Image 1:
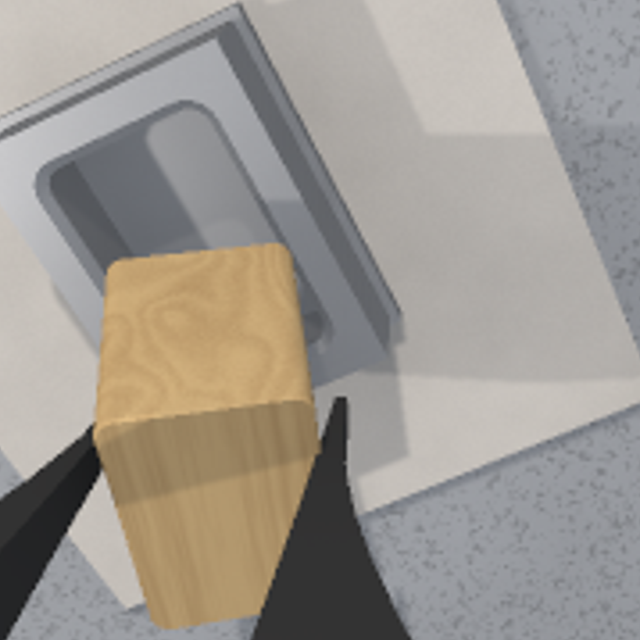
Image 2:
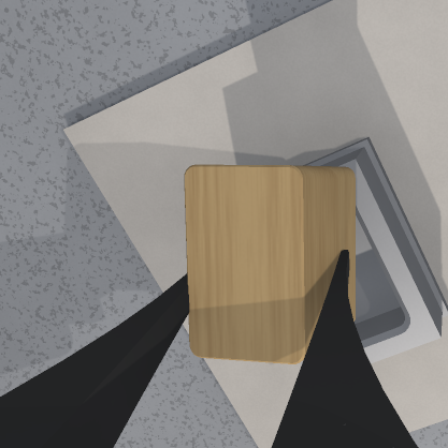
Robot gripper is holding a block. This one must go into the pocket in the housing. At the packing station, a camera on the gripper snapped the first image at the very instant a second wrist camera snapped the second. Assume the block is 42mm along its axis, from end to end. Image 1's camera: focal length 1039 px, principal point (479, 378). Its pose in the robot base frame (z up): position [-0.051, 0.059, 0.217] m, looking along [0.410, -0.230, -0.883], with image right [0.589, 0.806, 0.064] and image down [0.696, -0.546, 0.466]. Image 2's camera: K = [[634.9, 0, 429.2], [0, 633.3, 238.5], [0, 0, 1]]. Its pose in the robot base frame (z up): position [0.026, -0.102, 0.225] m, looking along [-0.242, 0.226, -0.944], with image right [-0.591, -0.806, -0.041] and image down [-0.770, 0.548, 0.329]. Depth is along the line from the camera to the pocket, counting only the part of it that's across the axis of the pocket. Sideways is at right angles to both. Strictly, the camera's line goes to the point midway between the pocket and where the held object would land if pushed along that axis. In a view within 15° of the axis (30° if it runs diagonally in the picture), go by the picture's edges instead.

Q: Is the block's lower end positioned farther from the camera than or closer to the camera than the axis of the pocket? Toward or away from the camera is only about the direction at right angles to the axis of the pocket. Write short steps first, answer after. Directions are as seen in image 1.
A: Image 1: leading end at (219, 359), pocket at (190, 263)
Image 2: leading end at (307, 246), pocket at (332, 279)
Let g be the gap along the axis, d the offset away from image 1's camera, and s the offset to the right in image 1
s ≈ 11.6 mm
In image 1 it looks 14.1 mm out along the axis: 0.41 g + 0.91 d - 0.06 s = 14.1
In image 2 it looks -6.2 mm out along the axis: 0.43 g - 0.9 d - 0.01 s = -6.2
Solving: g = 10.2 mm, d = 11.6 mm
Answer: farther
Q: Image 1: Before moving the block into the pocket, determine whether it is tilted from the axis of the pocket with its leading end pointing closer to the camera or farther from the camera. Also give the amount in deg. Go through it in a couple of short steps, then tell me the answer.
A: Leading end at (219, 359)
30 mm back along its center line: (225, 471)
If it were straight, that would be at (190, 442)
The difference has a component of 19.9 px farther from the camera
At about 5.09 px/mm, that's 19.9 / 5.09 = 3.9 mm
Its tail end leans asin(3.9 / 30) = 7° that way, so its leading end points closer to the camera
Answer: 7 degrees closer
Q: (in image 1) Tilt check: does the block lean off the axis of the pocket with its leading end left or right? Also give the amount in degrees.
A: 14 degrees left
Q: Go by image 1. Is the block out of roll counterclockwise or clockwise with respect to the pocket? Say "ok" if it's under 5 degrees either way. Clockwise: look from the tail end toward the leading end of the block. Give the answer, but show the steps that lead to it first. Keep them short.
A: Across its leading end, its midline runs from (135, 370) to (301, 349)
Matched to the pocket, that would run from (147, 393) to (291, 326)
So it's rolled about 22° clockwise
Answer: clockwise
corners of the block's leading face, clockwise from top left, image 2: (260, 167), (354, 168), (354, 324), (263, 319)
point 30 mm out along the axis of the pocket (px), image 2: (313, 319)
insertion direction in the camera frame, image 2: [0.04, -0.33, 0.94]
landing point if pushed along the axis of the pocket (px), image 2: (314, 235)
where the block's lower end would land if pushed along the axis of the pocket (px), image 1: (227, 336)
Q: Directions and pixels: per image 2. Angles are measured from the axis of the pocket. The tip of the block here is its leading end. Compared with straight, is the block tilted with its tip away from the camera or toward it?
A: It's tilted with its tip away from the camera.
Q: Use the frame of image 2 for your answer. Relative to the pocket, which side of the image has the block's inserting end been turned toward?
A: Right
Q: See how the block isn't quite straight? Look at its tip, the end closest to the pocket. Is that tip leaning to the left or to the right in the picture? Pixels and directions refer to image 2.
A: Right
